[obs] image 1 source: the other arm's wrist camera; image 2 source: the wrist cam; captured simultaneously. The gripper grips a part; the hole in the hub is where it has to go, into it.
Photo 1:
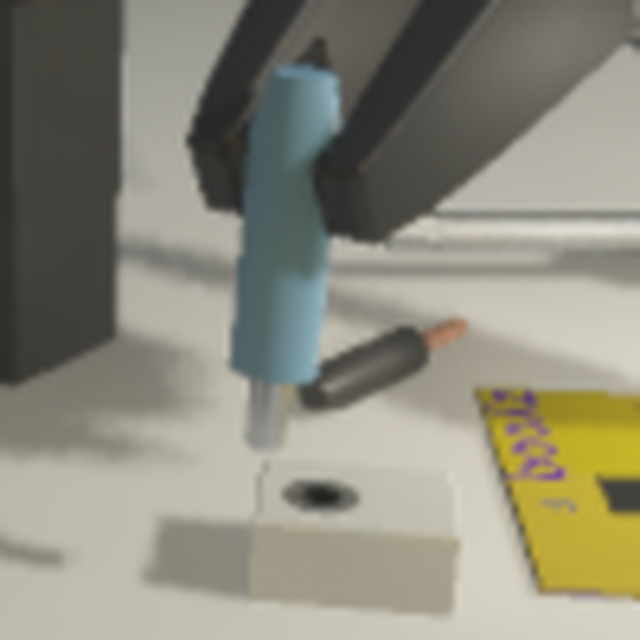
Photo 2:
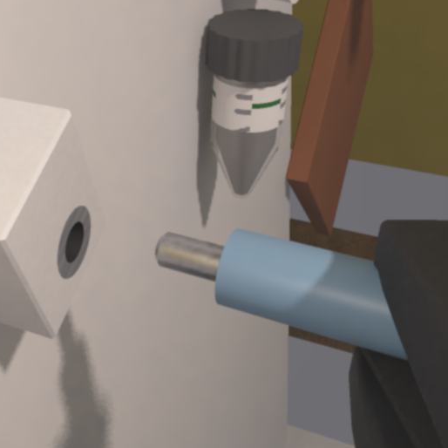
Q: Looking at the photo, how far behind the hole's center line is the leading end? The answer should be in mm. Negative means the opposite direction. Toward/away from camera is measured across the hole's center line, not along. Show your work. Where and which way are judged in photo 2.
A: Photo 2: leading end at (160, 247), hole at (74, 242)
Photo 1: leading end at (264, 447), hole at (320, 496)
Let g be the gap along the axis, d the offset away from photo 2's camera, and s the offset downward in photo 2
s ≈ -2.3 mm
In photo 2 it looks 13.0 mm out along the axis: 0.92 g + 0.38 d = 13.0
In photo 1 it looks -8.0 mm across the axis (right is positive): -0.88 d - 0.47 s = -8.0
Solving: g = 9.9 mm, d = 10.3 mm
So: +10.3

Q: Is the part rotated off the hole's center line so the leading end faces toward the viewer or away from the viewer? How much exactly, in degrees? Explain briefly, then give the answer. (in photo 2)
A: If it were straight, the part would be seen about 74° from end-on
It's seen about 71° from end-on
Its back end leans 74 - 71 = 3° toward the viewer, so its leading end points away from the viewer
So: Away, 3 deg

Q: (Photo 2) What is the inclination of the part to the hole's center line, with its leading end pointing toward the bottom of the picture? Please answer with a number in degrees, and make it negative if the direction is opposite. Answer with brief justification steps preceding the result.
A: Leading end at (160, 247)
30 mm back along its center line: (364, 303)
If it were straight, that would be at (365, 298)
The difference has a component of 4.7 px toward the bottom of the picture
At about 7.34 px/mm, that's 4.7 / 7.34 = 0.6 mm
Its back end leans asin(0.6 / 30) = 1° that way, so its leading end points toward the top of the picture
So: -1

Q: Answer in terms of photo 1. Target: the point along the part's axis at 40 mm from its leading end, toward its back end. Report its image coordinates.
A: (295, 149)

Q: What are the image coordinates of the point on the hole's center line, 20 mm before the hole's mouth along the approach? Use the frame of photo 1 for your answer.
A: (331, 361)

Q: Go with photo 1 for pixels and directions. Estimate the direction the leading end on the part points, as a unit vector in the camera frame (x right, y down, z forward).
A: [-0.06, 0.92, 0.38]

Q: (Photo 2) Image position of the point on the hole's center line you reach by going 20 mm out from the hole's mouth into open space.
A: (206, 276)

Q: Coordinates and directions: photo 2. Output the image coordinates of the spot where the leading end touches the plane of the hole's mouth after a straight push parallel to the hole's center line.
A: (102, 233)

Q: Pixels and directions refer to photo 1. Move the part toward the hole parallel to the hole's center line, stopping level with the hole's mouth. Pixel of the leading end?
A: (260, 513)

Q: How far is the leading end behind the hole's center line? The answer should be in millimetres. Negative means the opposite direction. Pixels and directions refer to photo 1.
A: -6.7

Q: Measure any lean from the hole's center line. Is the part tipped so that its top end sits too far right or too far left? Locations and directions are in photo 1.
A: right

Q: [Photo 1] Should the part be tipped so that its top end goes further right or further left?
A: left
